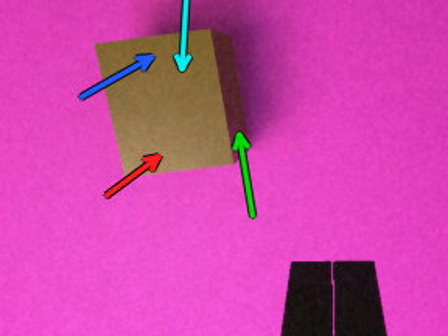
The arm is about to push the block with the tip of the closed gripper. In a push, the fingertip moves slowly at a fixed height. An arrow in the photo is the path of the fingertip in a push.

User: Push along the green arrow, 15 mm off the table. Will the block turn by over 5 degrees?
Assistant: Yes.
